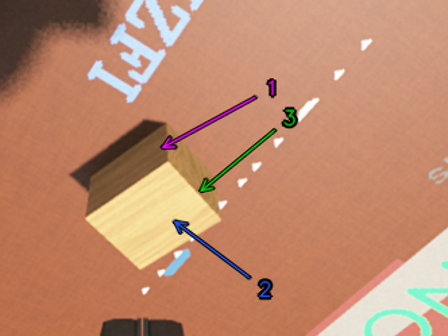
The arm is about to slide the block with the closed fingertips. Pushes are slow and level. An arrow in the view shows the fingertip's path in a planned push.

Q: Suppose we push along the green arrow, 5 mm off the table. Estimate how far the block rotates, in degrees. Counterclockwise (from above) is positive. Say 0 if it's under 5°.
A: -21
